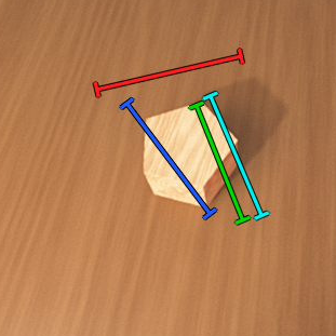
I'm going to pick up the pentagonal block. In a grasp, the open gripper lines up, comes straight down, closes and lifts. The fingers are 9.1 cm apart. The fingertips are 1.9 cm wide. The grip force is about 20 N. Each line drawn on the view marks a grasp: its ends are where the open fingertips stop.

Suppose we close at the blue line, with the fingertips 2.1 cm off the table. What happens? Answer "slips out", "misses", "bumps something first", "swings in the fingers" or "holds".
holds
